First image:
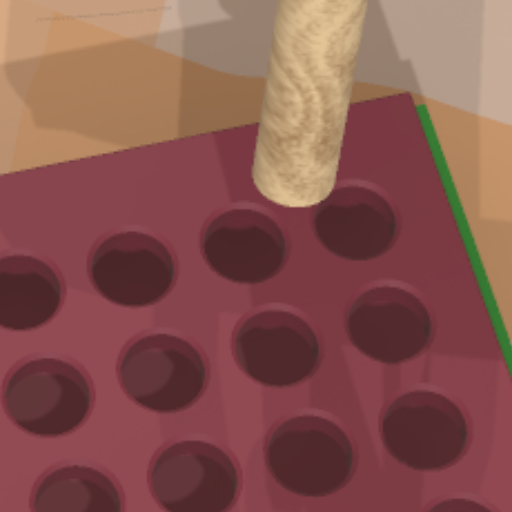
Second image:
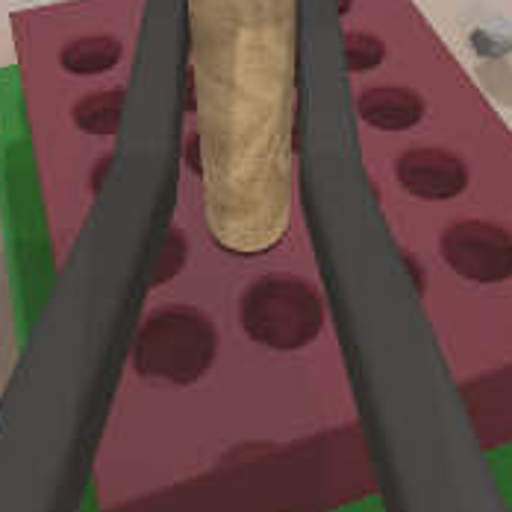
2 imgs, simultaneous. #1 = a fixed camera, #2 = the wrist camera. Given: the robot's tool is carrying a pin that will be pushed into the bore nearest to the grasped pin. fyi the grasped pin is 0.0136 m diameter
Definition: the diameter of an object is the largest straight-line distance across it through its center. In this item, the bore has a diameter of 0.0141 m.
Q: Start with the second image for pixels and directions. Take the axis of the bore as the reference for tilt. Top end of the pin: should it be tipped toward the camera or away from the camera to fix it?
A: away
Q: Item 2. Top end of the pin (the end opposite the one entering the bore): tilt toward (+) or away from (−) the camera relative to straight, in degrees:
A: 12°
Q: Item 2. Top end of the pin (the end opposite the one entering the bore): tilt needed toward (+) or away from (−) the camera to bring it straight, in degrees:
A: -12°
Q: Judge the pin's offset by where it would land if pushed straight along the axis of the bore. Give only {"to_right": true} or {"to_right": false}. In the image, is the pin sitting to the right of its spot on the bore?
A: {"to_right": false}
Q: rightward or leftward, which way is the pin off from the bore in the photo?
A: leftward
